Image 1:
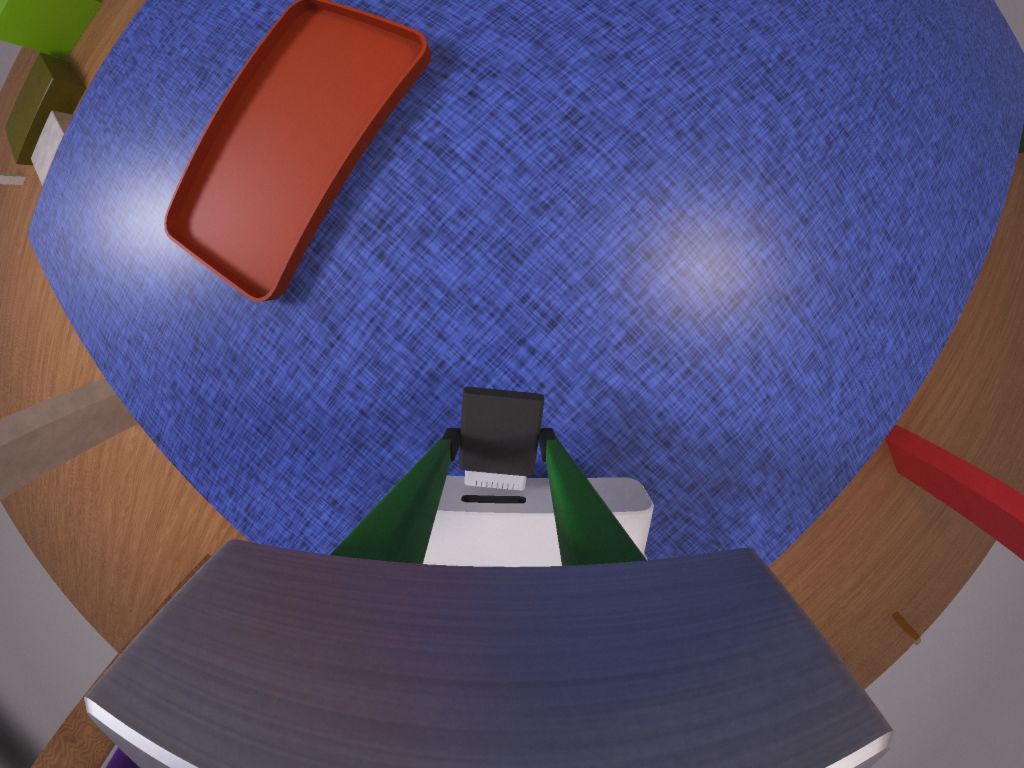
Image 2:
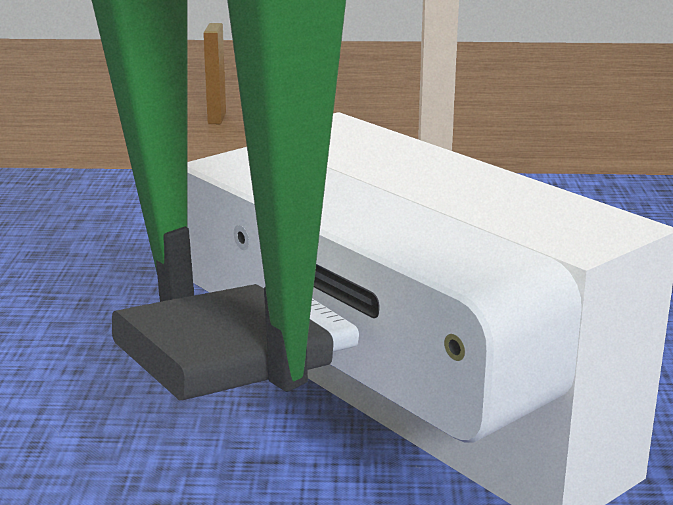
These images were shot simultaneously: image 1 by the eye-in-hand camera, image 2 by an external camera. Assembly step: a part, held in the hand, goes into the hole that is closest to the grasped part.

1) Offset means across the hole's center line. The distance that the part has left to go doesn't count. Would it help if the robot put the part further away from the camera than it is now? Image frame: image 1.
No

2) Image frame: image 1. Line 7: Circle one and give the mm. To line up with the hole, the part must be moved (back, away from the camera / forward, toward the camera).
Forward, toward the camera, 7.1 mm

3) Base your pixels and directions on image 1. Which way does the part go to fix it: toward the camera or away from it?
Toward the camera, 7.1 mm.

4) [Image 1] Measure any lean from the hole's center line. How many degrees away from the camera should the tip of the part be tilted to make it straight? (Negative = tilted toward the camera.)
-6.1°

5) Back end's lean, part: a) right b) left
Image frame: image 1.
a

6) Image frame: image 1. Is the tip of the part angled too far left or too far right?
Too far left
